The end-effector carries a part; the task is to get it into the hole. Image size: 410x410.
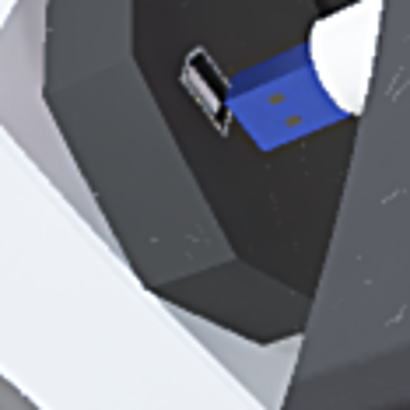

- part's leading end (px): (246, 108)
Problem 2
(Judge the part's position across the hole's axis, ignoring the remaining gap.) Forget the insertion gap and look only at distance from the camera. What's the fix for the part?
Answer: Move it away from the camera.
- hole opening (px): (209, 87)
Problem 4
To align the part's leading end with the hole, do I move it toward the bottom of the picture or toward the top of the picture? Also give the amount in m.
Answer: up, 0.0042 m
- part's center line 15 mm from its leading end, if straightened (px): (359, 60)
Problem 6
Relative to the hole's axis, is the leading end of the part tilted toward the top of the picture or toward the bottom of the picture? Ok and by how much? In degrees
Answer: down, 1°
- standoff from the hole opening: 0.0066 m
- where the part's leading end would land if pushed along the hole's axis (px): (200, 128)
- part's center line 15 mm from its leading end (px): (358, 59)
